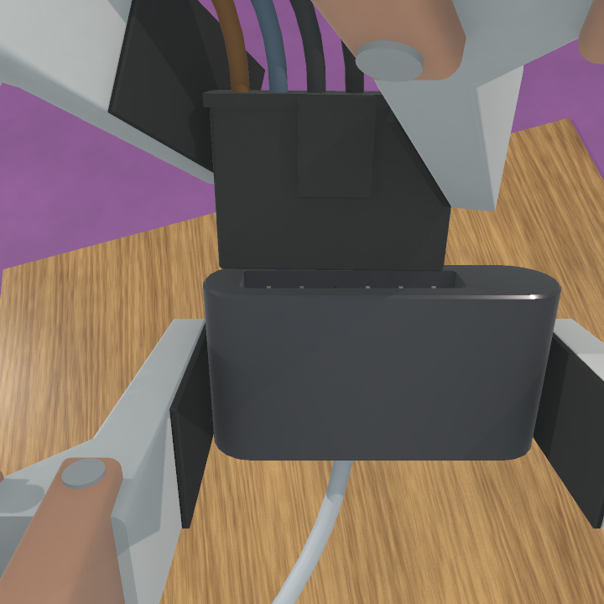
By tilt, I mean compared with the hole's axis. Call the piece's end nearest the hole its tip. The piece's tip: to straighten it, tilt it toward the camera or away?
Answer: Toward, by 2°.
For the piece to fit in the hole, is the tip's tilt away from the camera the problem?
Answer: Yes
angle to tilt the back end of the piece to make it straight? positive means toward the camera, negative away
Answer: -2°
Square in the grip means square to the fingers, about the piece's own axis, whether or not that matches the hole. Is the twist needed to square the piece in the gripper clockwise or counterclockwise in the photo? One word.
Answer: clockwise
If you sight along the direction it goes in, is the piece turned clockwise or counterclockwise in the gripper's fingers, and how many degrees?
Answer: Counterclockwise, 27 degrees
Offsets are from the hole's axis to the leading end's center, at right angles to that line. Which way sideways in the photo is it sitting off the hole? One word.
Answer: left
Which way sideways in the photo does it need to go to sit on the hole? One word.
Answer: right
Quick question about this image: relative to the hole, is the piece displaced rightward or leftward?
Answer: It's displaced leftward.
